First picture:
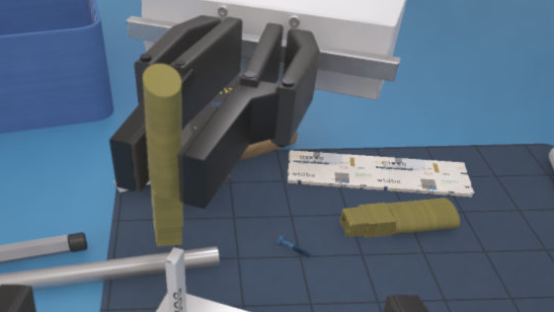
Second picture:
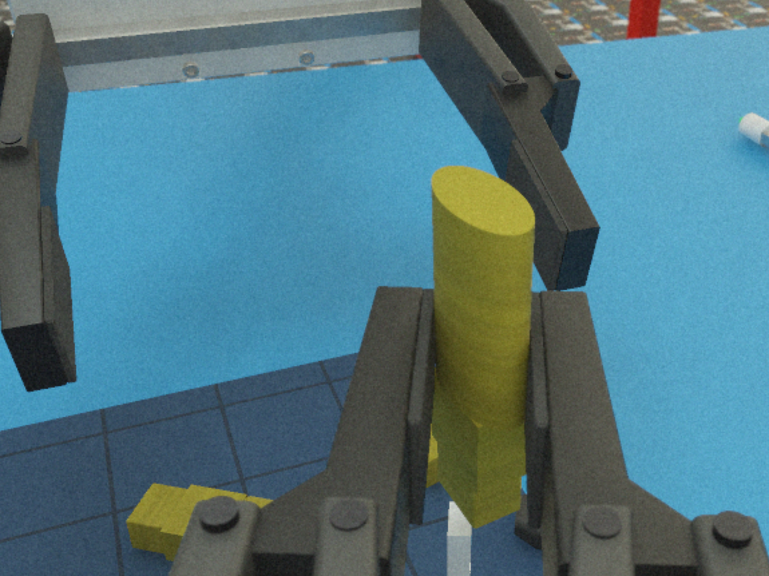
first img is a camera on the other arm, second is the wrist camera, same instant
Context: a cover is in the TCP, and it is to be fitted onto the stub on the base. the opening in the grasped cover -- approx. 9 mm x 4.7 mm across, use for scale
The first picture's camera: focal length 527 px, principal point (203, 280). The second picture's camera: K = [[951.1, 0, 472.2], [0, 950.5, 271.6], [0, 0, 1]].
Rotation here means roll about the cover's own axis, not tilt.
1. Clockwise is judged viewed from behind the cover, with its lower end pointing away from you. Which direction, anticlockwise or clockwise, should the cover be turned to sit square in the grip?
clockwise
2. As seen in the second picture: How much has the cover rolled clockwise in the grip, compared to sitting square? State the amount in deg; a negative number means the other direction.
-31
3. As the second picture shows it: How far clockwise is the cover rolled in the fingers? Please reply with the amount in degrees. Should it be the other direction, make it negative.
-31
